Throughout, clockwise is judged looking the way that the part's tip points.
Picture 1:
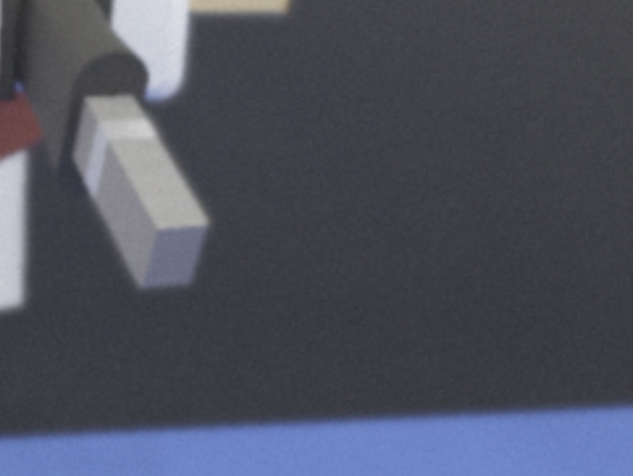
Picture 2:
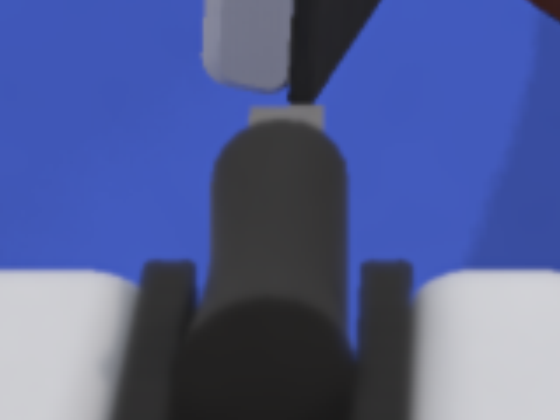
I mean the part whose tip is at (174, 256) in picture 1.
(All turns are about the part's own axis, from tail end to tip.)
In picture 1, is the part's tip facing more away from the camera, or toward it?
Toward
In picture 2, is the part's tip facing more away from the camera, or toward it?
Away
